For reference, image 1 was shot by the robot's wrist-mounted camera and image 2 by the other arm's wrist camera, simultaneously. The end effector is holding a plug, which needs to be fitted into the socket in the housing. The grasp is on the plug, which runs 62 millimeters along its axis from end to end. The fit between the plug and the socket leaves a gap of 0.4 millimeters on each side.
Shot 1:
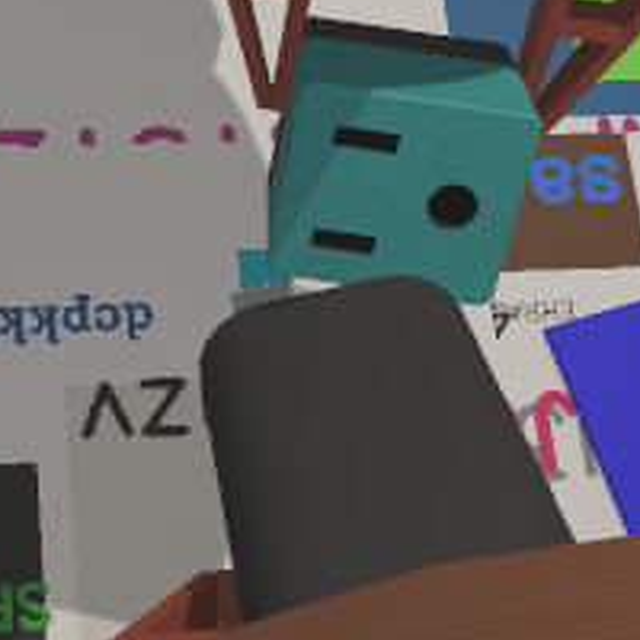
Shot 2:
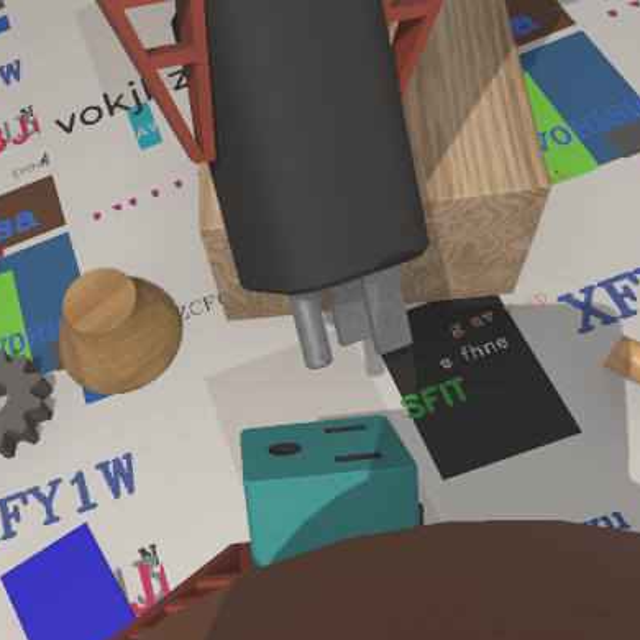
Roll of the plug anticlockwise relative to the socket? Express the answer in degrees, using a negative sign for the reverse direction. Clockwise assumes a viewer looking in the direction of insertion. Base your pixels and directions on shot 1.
20.4
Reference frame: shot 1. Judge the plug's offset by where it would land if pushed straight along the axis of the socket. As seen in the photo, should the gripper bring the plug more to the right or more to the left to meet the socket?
It should bring it more to the right.
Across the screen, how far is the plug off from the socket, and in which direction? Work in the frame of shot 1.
10.7 mm to the left
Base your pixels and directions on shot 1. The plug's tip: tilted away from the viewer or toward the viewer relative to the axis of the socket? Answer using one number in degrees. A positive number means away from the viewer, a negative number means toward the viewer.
-4.1
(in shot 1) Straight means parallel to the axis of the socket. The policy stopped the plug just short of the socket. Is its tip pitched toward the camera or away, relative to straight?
Its tip is pitched toward the camera.
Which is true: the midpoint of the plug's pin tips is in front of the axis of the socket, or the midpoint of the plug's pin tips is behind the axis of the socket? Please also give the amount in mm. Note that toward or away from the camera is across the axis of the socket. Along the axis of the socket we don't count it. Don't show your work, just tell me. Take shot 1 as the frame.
Behind, 9.0 mm
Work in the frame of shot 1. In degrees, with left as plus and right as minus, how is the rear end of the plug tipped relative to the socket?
-7.7°
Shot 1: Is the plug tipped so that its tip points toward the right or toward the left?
Its tip points toward the left.
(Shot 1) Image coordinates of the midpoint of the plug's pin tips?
[315, 329]
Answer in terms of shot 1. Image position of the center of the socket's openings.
[399, 198]
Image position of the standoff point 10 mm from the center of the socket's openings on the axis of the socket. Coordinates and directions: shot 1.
[407, 237]
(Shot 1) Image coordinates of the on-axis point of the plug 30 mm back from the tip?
[371, 504]
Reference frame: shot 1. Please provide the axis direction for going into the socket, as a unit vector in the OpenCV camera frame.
[0.13, -0.47, 0.88]
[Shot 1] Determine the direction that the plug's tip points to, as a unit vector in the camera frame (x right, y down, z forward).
[-0.02, -0.51, 0.86]
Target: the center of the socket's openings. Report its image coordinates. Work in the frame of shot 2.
[320, 445]
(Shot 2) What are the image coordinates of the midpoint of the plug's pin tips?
[349, 354]
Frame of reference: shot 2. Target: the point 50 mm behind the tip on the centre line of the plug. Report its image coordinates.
[280, 59]
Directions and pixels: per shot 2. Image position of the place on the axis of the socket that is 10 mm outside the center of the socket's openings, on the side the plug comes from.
[315, 388]
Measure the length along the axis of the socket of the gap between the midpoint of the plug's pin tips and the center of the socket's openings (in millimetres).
11.7 mm
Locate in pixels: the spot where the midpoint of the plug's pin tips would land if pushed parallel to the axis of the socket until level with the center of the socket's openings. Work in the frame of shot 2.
[353, 416]
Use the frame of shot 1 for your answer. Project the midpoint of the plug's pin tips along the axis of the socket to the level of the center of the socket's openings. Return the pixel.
[313, 280]
